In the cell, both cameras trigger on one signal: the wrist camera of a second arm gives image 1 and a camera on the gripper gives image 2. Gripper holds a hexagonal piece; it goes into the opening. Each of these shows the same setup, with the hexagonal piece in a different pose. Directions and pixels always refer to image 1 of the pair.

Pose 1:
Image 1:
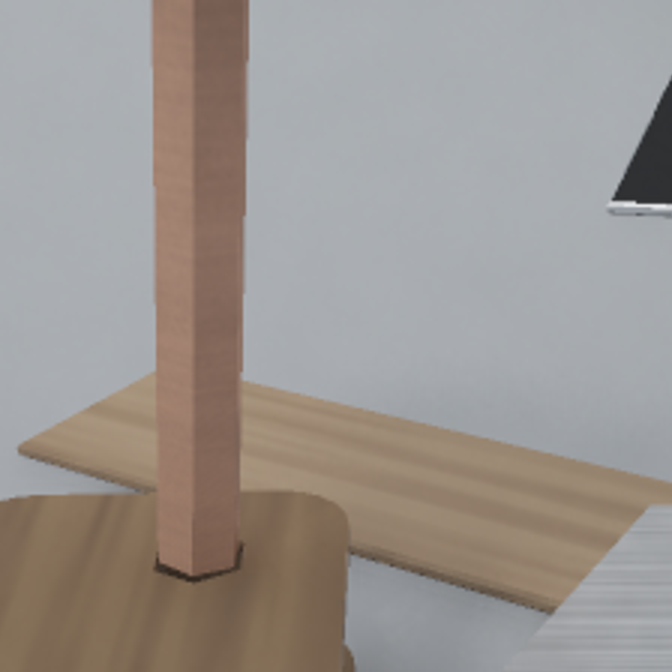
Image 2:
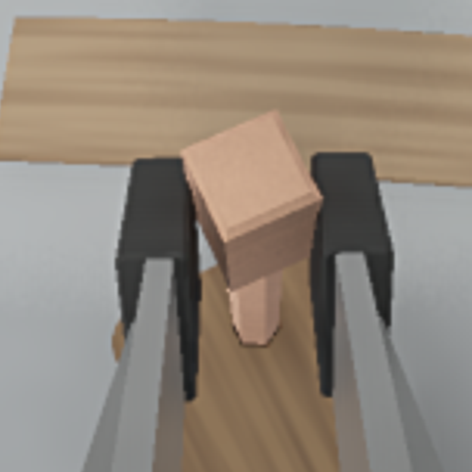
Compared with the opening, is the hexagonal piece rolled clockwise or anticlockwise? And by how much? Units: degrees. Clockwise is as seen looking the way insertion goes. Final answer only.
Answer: Clockwise, 1°

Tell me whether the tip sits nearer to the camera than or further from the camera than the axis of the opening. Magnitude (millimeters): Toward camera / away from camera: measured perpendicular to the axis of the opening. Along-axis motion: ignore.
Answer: Nearer, 0.2 mm
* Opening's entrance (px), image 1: (200, 556)
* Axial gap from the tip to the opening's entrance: 0.5 mm

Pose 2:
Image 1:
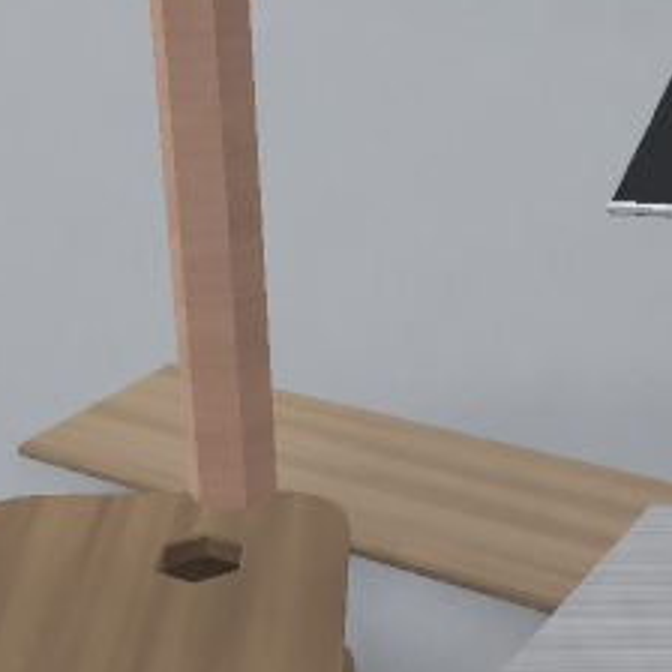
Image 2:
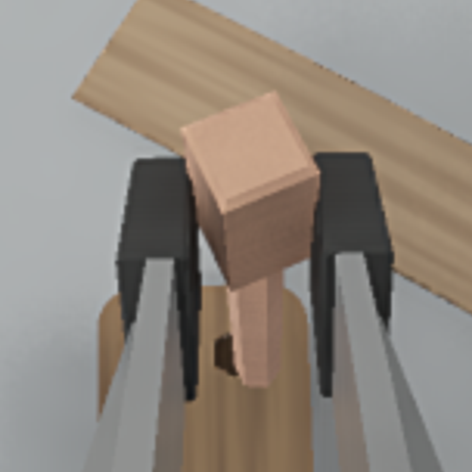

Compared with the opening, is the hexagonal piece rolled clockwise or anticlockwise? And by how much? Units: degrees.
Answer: Anticlockwise, 23°

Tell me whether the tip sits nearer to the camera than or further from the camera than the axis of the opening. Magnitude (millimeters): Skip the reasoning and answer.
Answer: Nearer, 5.2 mm
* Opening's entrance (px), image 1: (200, 556)
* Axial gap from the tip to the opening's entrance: 9.5 mm

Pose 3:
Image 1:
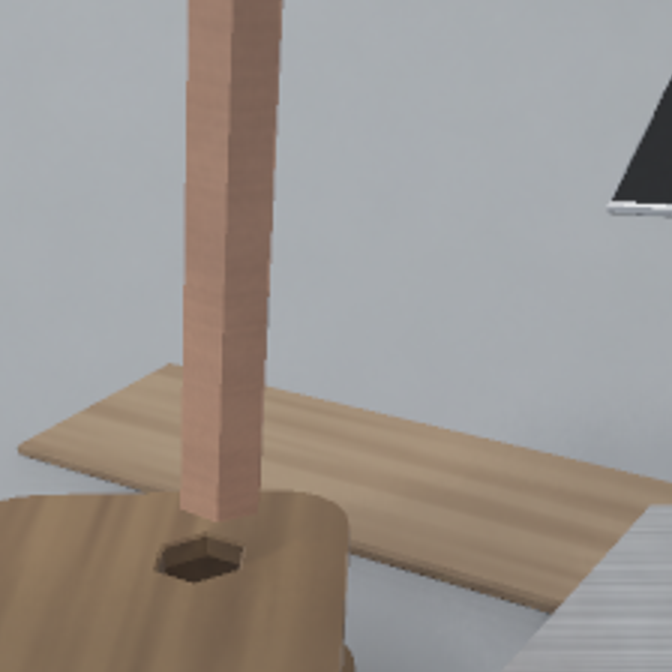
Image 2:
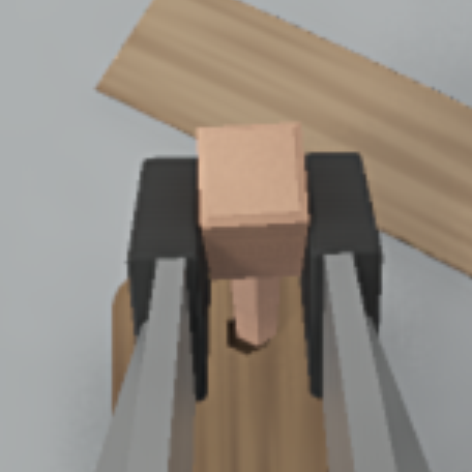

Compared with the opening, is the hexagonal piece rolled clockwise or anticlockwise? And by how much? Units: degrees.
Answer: Anticlockwise, 2°

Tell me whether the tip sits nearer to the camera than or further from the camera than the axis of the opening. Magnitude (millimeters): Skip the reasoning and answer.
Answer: Nearer, 0.5 mm
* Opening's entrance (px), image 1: (200, 556)
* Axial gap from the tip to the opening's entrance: 6.4 mm

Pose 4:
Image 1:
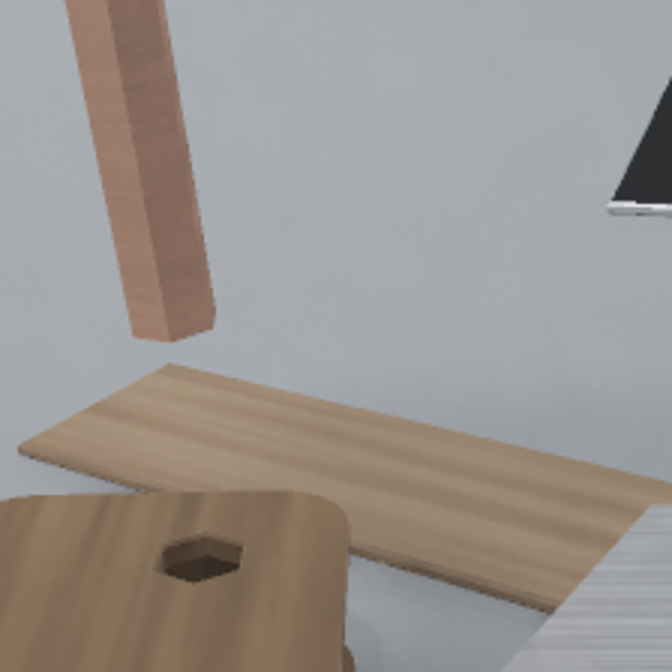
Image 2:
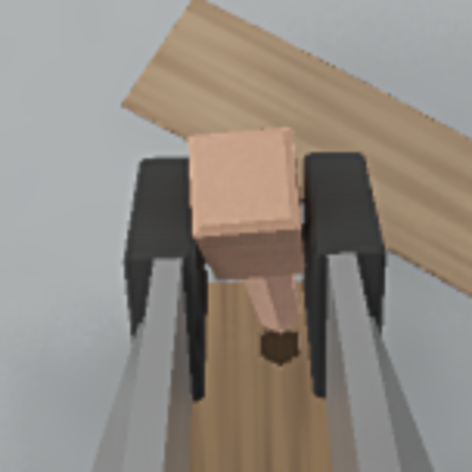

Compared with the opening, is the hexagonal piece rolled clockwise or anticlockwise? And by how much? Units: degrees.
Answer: Anticlockwise, 3°

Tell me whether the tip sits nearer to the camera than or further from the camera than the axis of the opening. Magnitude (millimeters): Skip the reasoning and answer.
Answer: Further, 1.8 mm
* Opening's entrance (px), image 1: (200, 556)
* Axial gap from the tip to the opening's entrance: 24.2 mm

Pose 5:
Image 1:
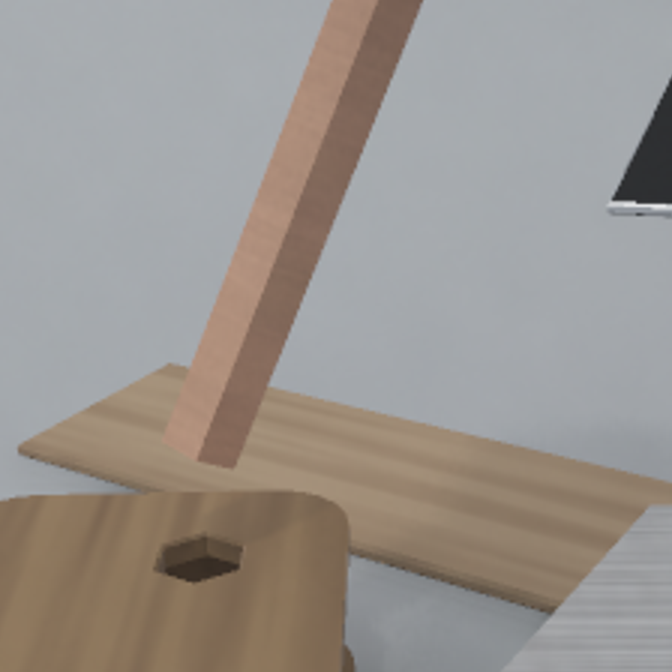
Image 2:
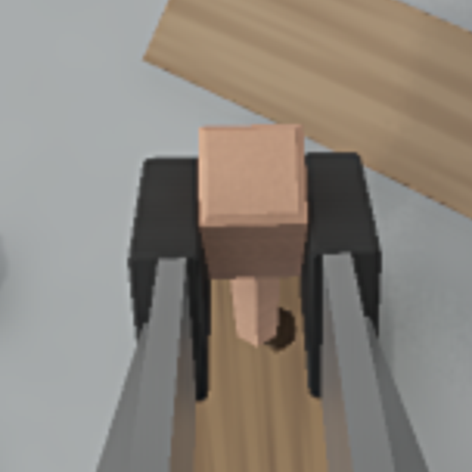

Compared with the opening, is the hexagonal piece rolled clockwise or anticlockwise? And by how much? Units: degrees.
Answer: 0°

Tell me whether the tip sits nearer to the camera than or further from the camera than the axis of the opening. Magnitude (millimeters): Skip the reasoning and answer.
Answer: Further, 1.2 mm
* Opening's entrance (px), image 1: (200, 556)
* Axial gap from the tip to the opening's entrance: 11.3 mm
